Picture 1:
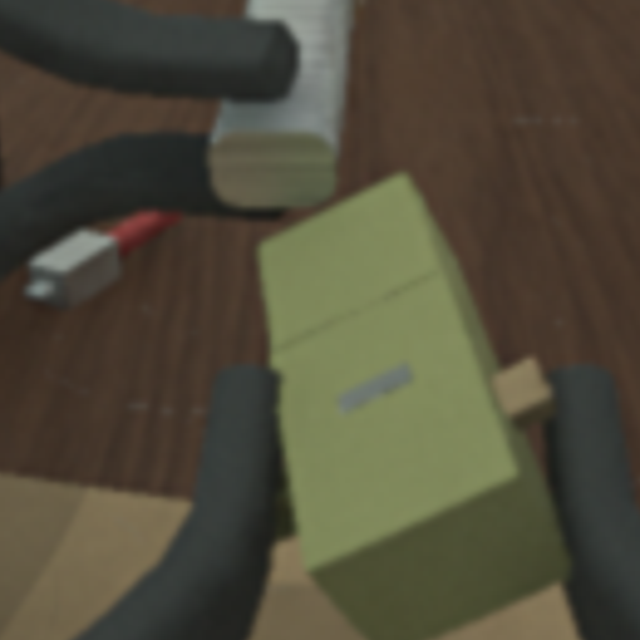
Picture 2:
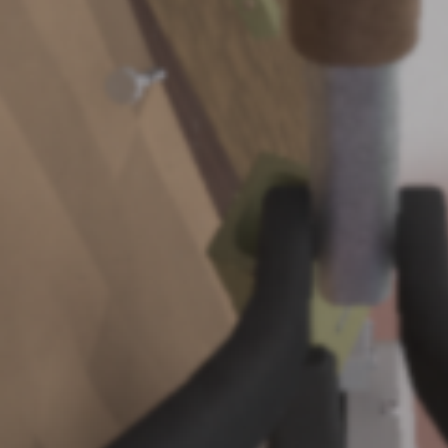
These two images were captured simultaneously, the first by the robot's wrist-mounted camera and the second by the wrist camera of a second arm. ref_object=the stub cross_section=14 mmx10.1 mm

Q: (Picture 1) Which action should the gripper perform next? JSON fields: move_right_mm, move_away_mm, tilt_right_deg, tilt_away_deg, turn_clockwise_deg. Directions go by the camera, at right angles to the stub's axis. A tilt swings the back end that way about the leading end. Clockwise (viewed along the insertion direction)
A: {"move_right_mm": -10.8, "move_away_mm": -9.3, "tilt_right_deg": -10, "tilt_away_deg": 6, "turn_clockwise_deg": 24}

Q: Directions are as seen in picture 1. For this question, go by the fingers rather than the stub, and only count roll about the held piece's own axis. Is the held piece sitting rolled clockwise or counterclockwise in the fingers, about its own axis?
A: Counterclockwise
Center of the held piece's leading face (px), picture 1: [359, 256]
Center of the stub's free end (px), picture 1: [272, 169]
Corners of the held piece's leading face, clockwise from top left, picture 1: [254, 245], [405, 169], [459, 266], [315, 337]
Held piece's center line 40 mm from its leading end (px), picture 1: [425, 497]
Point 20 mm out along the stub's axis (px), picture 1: [253, 282]
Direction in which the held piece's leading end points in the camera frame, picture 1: [-0.19, -0.43, 0.88]
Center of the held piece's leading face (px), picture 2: [278, 217]
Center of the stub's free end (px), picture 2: [354, 263]
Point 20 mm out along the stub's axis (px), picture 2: [354, 336]
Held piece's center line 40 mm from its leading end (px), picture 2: [312, 314]
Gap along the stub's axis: 2.0 mm
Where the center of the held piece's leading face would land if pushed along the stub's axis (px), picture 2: [277, 208]
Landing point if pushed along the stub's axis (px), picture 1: [359, 246]

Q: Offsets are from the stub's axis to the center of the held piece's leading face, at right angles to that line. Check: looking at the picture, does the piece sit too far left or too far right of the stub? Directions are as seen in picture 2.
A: Too far left
